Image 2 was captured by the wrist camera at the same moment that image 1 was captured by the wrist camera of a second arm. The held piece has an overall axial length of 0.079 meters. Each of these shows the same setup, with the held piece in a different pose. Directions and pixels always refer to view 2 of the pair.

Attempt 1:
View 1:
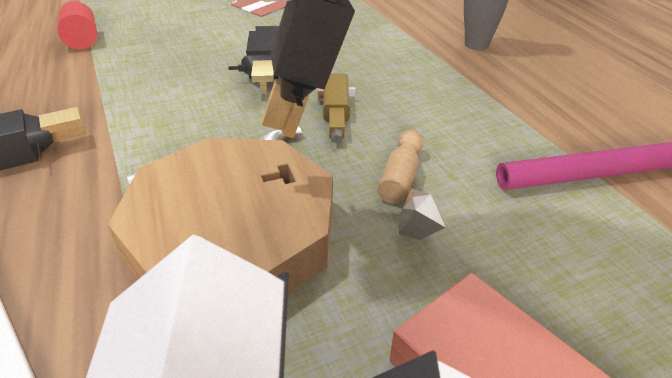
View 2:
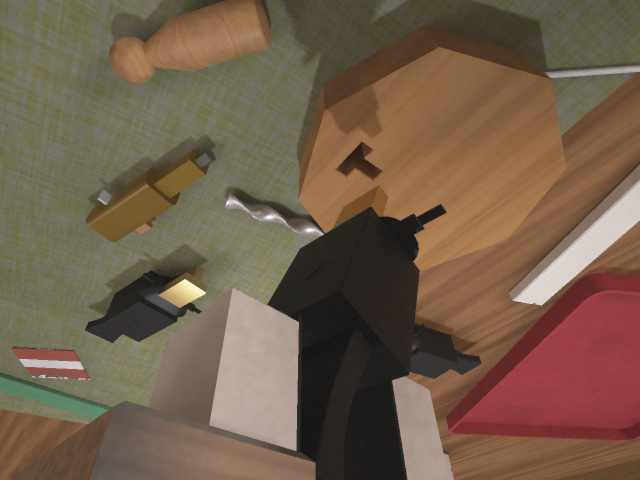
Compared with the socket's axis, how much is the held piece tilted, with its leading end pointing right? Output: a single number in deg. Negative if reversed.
13

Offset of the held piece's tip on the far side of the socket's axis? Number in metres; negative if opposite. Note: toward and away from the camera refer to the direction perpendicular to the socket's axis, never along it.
-0.002

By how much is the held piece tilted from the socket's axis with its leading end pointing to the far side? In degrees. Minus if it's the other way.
17

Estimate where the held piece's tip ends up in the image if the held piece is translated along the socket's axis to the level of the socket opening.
(365, 160)

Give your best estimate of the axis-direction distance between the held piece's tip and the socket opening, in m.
0.026 m

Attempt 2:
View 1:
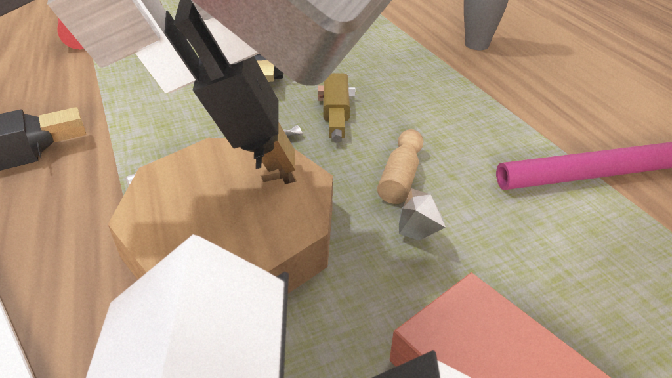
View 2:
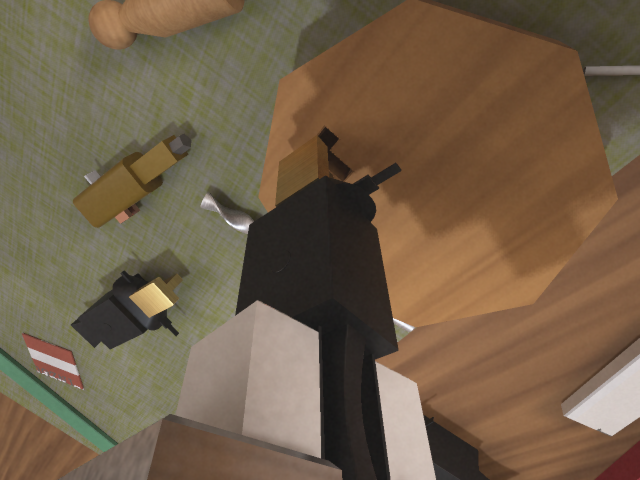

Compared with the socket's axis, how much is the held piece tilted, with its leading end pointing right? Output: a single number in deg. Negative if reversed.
-18

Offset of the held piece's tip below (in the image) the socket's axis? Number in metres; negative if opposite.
0.000

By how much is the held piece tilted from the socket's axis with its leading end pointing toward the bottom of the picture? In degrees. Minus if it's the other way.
-12

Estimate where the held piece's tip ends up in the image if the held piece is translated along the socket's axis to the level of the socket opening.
(316, 158)

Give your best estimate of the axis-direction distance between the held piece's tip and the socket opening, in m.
0.004 m

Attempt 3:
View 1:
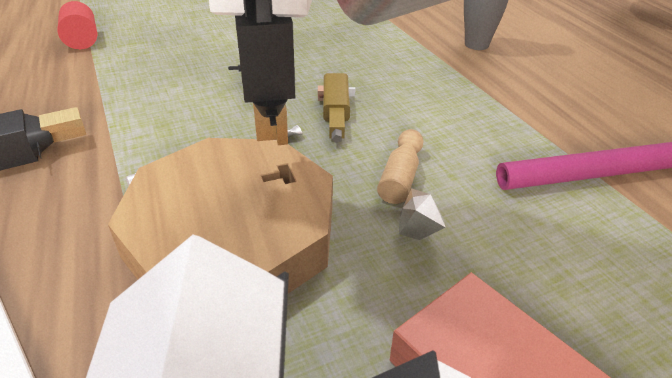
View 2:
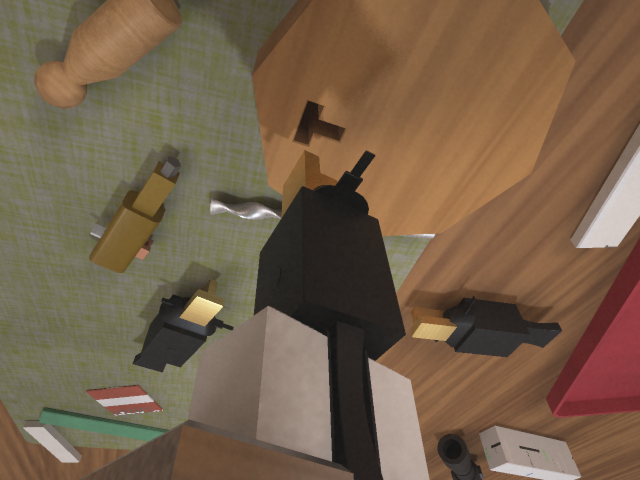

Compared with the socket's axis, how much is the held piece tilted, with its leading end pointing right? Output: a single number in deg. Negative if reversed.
-1

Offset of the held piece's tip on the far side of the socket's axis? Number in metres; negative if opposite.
0.006

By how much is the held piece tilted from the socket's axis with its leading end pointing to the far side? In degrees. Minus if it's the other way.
2

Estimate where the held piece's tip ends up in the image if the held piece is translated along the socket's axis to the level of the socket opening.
(313, 146)

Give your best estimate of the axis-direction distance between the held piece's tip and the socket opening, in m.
0.016 m

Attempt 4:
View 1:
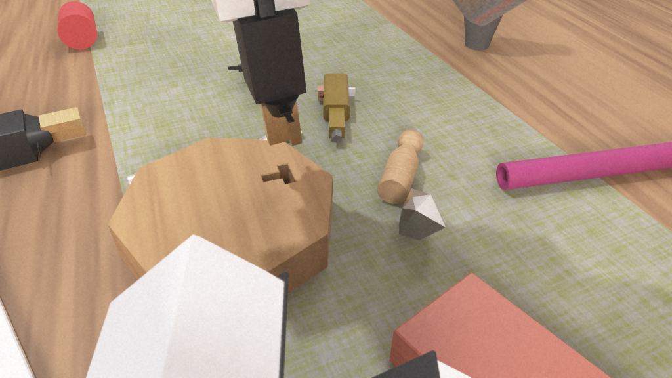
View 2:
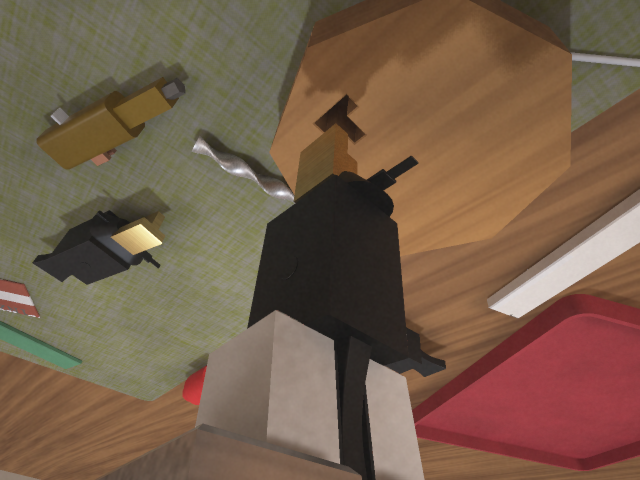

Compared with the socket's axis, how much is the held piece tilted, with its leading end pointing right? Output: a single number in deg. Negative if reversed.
-2

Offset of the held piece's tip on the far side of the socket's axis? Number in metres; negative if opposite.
-0.003

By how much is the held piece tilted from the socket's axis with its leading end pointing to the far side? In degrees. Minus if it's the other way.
-4

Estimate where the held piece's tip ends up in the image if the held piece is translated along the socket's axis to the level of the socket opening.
(339, 114)

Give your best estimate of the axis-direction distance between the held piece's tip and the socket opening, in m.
0.019 m
